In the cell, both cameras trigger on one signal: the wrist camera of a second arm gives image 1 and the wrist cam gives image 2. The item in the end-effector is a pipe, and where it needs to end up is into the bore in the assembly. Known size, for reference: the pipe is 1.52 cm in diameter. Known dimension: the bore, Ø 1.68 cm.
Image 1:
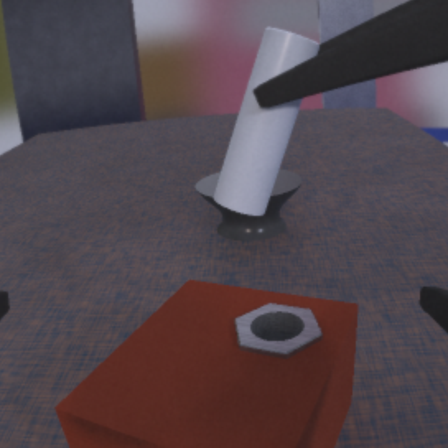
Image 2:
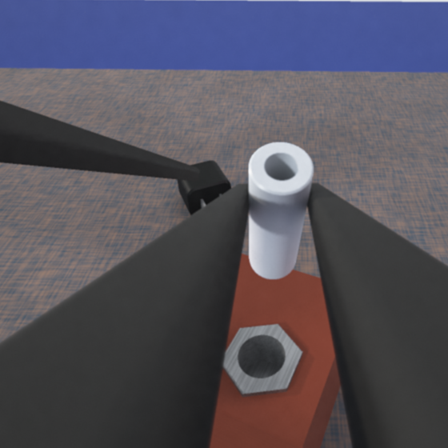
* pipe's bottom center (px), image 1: (239, 204)
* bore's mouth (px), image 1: (277, 325)
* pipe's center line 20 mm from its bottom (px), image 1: (260, 137)
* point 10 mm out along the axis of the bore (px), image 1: (276, 297)
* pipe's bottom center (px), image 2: (272, 256)
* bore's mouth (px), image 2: (261, 355)
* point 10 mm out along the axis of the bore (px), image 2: (260, 337)
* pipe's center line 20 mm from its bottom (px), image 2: (275, 227)
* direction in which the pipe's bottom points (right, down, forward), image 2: [-0.07, 0.60, 0.80]
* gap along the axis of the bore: 38 mm
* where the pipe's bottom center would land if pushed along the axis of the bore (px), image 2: (274, 333)
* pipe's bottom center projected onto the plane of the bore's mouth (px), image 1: (247, 320)
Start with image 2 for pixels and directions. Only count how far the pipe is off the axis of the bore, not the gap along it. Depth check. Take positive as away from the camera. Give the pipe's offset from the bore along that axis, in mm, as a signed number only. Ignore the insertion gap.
+9
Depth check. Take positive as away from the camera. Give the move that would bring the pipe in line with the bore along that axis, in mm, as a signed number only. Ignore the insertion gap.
-9
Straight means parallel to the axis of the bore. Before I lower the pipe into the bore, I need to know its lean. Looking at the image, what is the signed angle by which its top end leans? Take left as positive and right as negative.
-2°
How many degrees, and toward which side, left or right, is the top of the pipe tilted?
2 degrees, right
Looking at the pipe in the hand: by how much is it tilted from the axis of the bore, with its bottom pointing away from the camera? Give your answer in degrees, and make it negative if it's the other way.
21
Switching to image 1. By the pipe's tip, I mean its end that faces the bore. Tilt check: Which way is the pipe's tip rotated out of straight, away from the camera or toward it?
The tip is rotated 4° toward the camera.
